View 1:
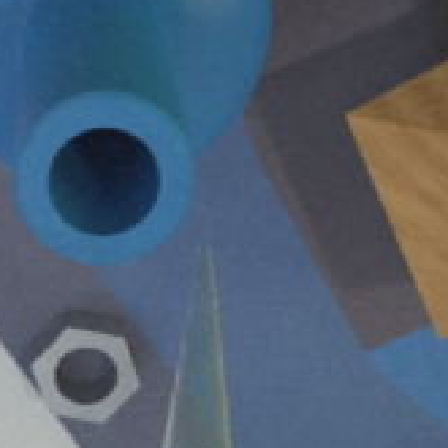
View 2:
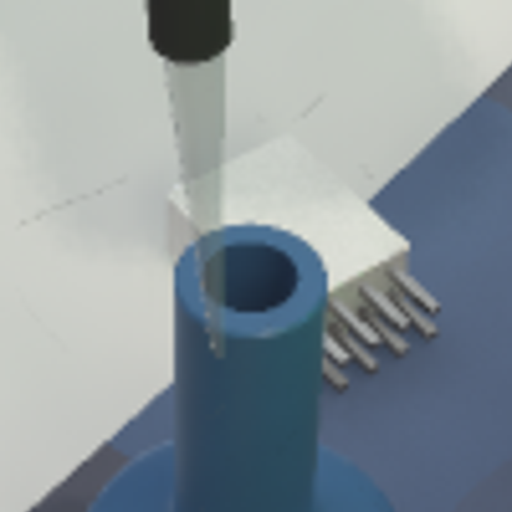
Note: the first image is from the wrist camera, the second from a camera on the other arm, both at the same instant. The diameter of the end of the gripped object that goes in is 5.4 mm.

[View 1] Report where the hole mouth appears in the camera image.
[103, 182]
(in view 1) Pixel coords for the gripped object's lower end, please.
[205, 251]
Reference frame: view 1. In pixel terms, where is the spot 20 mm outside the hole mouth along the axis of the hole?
[109, 277]
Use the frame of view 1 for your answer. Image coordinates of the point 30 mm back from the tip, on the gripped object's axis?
[197, 428]
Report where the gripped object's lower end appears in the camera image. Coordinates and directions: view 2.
[217, 353]
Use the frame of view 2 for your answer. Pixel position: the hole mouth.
[250, 277]
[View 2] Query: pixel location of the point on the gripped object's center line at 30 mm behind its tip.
[198, 119]
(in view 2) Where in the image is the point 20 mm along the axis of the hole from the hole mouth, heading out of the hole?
[254, 135]
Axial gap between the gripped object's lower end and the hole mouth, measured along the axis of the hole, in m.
0.000 m
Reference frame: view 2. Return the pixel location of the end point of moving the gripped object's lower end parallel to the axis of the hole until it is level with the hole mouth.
[217, 355]
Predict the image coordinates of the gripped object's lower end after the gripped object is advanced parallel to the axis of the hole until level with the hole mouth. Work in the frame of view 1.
[205, 250]
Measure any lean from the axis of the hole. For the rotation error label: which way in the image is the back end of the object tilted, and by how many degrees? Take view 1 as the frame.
Left, 5.0°
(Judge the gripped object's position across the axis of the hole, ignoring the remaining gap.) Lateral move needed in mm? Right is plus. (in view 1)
-8 mm
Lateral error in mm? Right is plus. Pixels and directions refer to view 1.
8 mm
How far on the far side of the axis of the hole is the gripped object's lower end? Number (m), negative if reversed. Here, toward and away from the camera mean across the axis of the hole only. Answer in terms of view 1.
+0.007
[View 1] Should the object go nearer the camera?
Yes
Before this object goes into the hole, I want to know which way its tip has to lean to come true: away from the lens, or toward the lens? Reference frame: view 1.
Away from the lens
